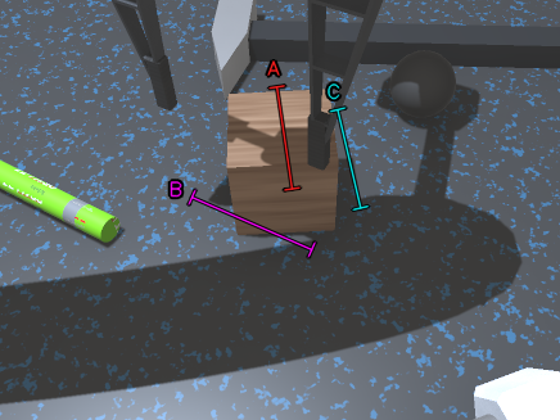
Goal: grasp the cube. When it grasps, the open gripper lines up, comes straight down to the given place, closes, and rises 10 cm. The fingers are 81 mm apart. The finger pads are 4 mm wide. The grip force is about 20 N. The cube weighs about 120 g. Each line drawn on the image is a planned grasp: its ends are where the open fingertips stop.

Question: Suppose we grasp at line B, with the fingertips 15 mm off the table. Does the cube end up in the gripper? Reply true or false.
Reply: false
